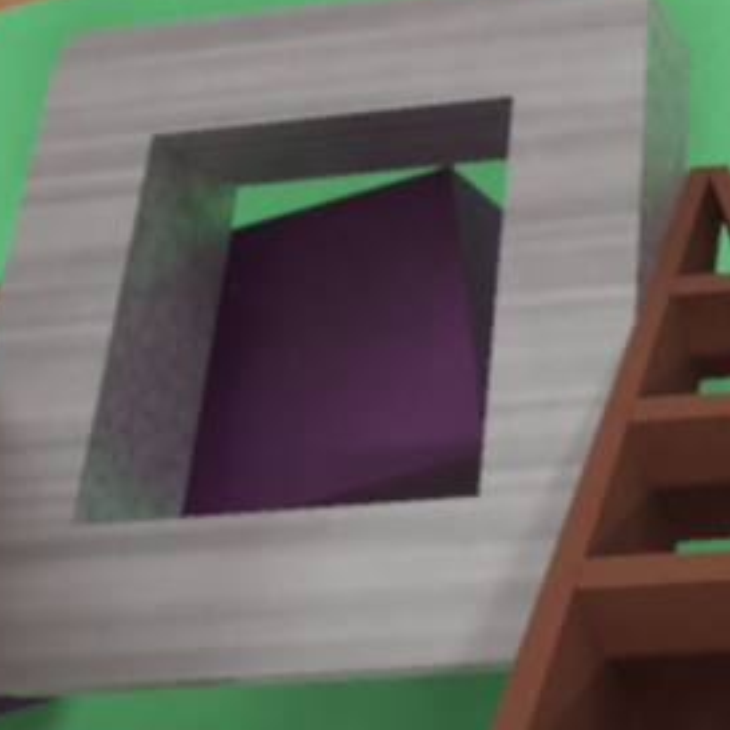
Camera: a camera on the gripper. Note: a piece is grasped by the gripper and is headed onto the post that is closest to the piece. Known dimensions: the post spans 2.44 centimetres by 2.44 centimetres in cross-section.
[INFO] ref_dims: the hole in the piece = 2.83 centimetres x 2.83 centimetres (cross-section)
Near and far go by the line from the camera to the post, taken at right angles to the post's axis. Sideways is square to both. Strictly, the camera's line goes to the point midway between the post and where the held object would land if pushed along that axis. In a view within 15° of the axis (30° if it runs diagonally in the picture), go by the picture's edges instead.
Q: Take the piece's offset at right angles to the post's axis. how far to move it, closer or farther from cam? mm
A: farther, 6.7 mm

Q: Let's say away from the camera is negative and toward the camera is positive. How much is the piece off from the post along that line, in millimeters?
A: +6.7 mm

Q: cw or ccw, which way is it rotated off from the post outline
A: cw
